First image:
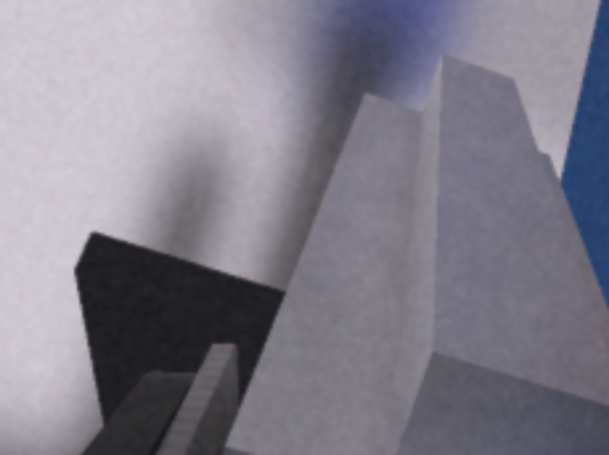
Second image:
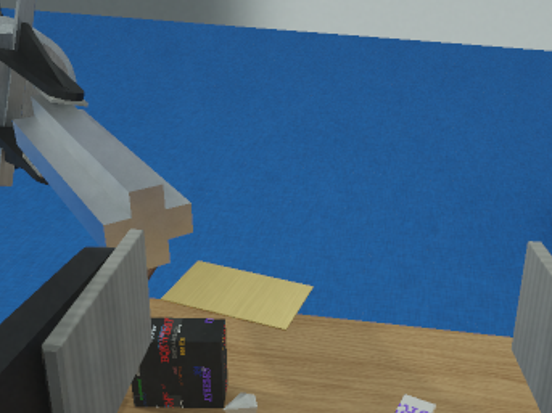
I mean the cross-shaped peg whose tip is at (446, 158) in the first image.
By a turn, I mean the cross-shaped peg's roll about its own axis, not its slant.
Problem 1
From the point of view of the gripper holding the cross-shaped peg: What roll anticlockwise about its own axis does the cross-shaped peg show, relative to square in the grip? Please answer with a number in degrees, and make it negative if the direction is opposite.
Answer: -17
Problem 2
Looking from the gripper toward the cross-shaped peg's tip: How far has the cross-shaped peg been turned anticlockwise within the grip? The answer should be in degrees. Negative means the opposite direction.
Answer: -17
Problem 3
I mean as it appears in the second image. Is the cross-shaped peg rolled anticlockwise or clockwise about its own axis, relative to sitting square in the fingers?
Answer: Anticlockwise
